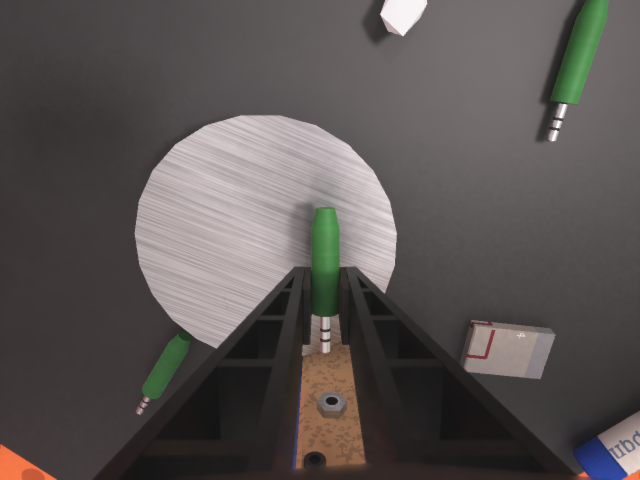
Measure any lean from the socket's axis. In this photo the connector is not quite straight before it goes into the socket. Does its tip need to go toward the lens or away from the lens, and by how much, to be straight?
Away from the lens, 9°

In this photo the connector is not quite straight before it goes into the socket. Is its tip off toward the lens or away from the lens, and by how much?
Toward the lens, 9°

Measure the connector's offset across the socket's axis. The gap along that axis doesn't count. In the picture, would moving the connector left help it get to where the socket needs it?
No

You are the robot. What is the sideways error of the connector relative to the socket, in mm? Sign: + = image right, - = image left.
-2.6 mm

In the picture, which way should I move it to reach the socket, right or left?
right

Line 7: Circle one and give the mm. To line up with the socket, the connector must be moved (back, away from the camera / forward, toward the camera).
Forward, toward the camera, 4.2 mm
